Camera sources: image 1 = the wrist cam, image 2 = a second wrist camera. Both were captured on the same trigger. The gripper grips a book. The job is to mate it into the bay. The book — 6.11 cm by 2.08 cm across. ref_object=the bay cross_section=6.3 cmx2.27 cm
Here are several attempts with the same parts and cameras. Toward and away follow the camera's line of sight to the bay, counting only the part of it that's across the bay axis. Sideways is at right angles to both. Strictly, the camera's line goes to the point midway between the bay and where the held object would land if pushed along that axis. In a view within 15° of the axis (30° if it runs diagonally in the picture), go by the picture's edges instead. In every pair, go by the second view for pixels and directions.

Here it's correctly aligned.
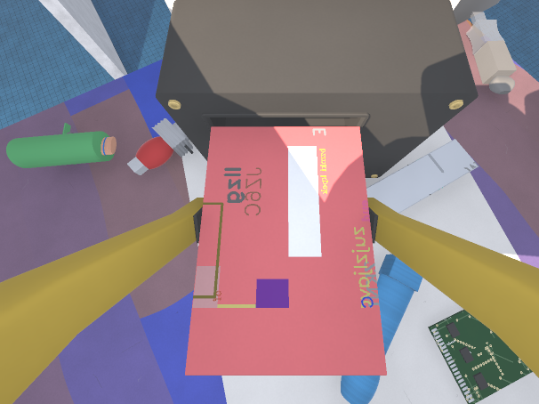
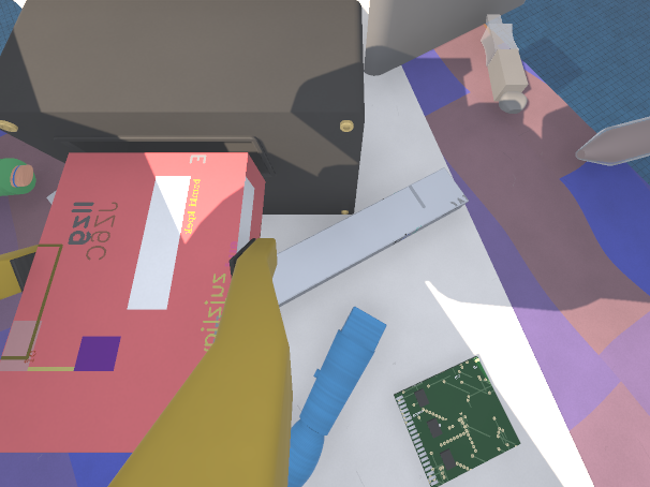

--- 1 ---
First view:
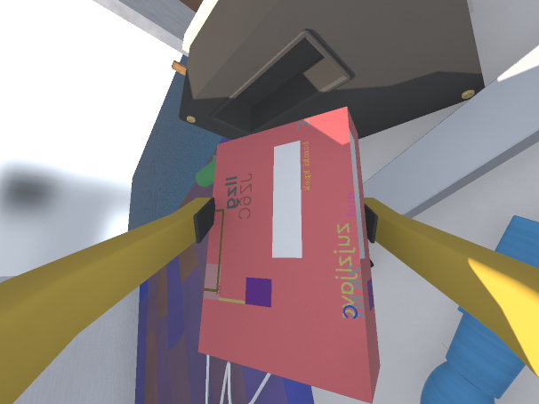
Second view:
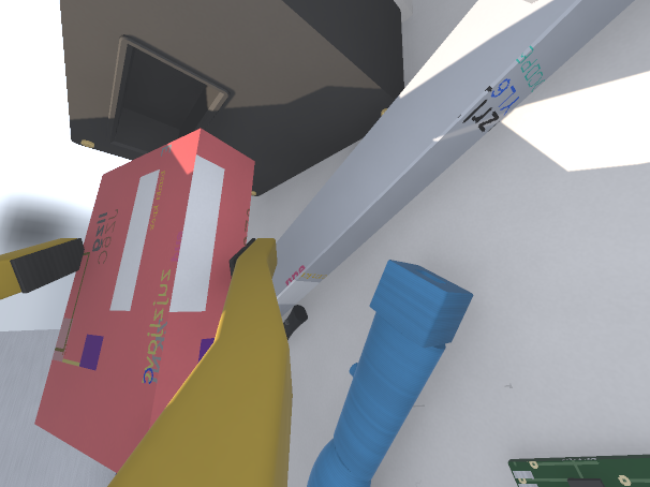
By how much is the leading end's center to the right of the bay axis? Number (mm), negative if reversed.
8
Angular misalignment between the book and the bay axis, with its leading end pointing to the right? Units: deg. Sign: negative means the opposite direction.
-0.2
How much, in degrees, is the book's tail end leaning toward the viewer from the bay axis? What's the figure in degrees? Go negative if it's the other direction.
1.3
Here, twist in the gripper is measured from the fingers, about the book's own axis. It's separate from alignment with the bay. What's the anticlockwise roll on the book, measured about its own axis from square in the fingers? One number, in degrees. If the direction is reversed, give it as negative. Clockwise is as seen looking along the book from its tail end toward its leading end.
28.0

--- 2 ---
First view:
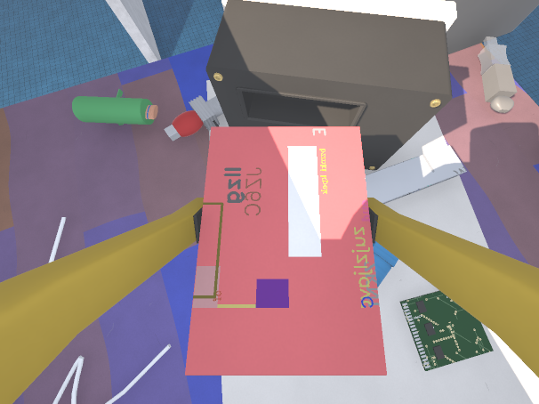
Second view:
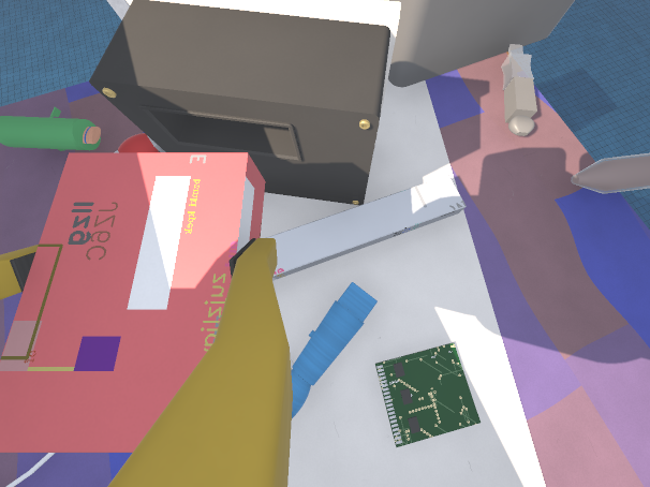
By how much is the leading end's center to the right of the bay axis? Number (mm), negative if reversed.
-13
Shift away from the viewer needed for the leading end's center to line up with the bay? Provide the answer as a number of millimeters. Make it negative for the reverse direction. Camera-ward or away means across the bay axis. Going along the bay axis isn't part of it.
13
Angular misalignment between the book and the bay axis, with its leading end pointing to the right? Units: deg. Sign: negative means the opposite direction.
-7.3
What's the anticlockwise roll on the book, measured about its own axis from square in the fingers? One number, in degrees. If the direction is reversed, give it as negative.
0.0

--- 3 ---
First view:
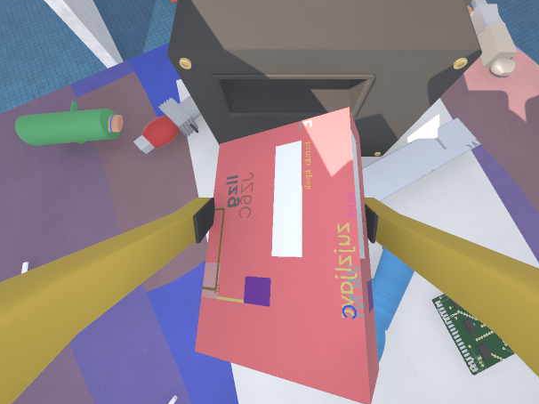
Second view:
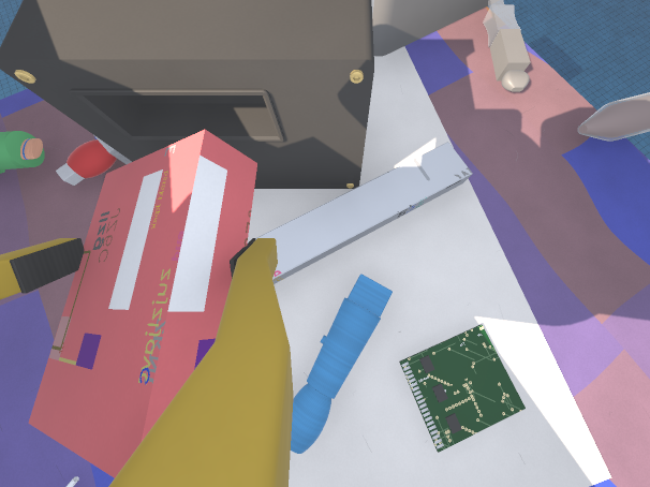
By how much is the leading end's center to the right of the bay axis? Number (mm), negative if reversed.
-1
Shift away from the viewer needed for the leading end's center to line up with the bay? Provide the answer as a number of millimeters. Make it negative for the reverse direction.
-4
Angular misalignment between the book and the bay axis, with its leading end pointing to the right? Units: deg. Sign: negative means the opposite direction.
1.1
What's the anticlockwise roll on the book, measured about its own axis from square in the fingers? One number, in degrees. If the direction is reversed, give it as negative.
27.9
